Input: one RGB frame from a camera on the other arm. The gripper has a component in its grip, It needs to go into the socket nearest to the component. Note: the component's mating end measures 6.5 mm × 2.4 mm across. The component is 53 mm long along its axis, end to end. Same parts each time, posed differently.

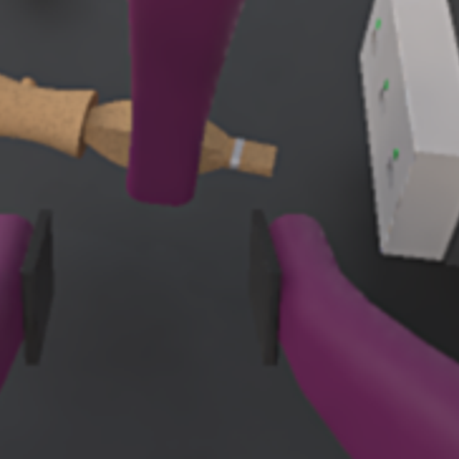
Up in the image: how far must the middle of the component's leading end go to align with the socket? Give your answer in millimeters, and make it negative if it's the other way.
0.1
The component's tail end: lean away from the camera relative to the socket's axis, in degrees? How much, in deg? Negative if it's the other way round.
6
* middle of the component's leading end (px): (273, 161)
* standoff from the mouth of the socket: 20.2 mm

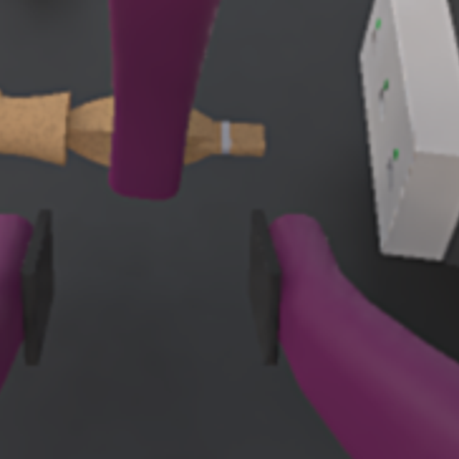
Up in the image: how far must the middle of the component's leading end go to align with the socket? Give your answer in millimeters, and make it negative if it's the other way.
-3.3
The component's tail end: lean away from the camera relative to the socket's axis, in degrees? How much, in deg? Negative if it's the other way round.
-2
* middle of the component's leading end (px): (262, 140)
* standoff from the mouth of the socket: 22.8 mm

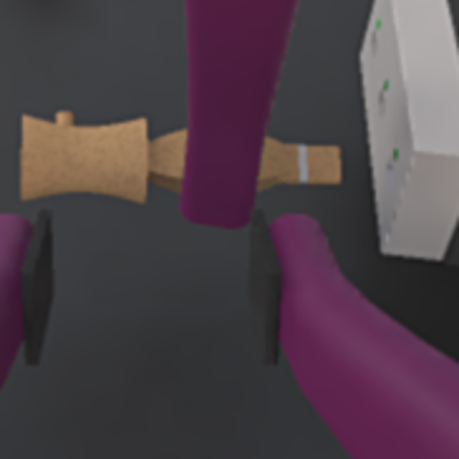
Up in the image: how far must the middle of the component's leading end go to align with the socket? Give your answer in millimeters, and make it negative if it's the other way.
-0.5
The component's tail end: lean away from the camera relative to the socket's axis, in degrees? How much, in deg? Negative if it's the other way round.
-6
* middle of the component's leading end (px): (338, 165)
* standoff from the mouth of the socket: 9.7 mm
